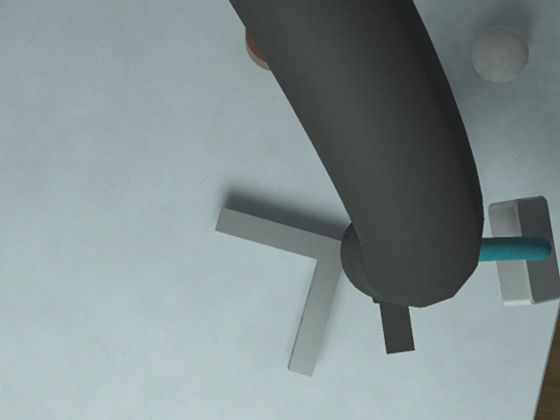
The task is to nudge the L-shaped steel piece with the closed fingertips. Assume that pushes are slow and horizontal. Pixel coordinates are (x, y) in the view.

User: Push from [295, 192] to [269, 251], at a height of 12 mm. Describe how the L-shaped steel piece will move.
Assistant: It slides, and turns counterclockwise by about 20° (seen from above).

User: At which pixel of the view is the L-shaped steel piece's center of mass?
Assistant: [296, 274]
